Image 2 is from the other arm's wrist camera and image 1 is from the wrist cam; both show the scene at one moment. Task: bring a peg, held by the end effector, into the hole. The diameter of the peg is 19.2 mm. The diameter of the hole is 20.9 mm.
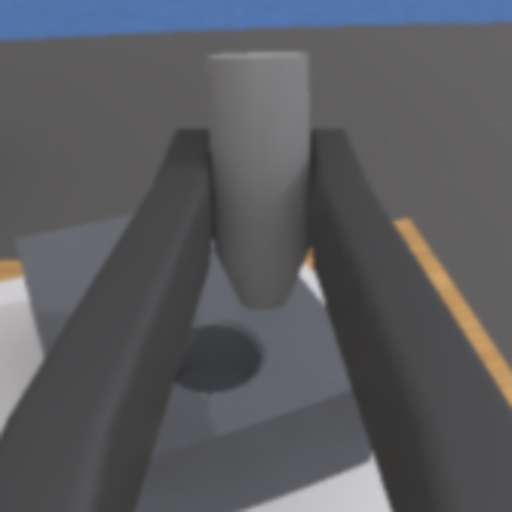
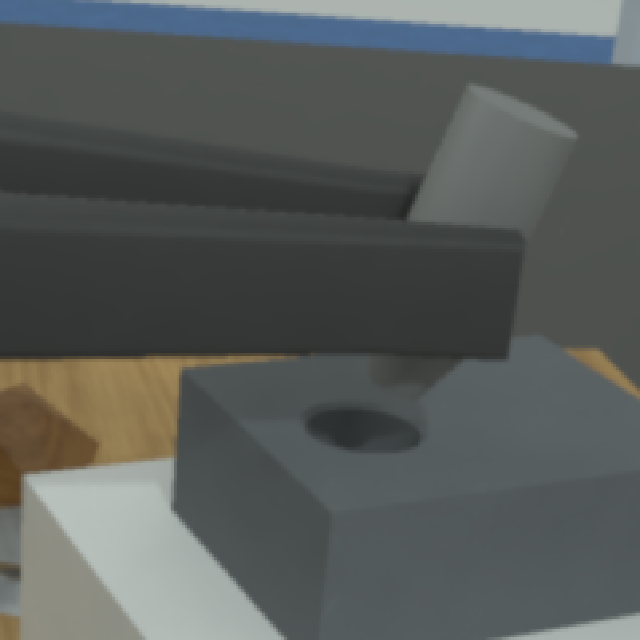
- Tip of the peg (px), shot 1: (263, 301)
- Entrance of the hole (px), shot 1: (211, 354)
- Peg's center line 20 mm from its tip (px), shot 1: (261, 207)
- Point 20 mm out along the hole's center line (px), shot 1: (207, 281)
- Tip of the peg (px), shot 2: (394, 386)
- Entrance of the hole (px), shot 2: (364, 426)
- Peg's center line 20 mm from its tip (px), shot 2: (443, 280)
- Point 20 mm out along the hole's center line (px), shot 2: (376, 319)
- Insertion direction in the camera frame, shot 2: [-0.10, 0.89, 0.44]
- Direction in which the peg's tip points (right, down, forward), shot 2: [-0.39, 0.84, 0.38]
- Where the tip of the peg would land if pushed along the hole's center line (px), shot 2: (385, 453)
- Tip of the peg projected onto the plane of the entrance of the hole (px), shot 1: (263, 344)

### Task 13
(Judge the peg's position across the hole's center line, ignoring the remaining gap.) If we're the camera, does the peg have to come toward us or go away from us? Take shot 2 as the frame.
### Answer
away from us

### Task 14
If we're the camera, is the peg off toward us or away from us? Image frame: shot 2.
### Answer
toward us

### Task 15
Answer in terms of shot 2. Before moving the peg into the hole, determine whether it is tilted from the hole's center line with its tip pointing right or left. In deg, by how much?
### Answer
17.3° left

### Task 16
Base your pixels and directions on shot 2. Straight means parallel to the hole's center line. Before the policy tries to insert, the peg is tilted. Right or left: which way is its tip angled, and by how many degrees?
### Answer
Left, 17.3 degrees

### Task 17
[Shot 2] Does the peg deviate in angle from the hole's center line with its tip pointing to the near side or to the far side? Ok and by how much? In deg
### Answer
3.5° to the near side

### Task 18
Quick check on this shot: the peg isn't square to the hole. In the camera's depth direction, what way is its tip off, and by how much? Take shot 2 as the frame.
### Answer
Toward the camera, 3.5°

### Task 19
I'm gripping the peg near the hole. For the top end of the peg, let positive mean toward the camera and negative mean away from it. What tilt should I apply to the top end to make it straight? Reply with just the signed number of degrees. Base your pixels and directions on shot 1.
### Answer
17.6

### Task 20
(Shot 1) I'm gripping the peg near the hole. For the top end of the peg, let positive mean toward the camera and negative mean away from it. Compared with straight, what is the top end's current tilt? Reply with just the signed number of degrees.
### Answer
-17.6
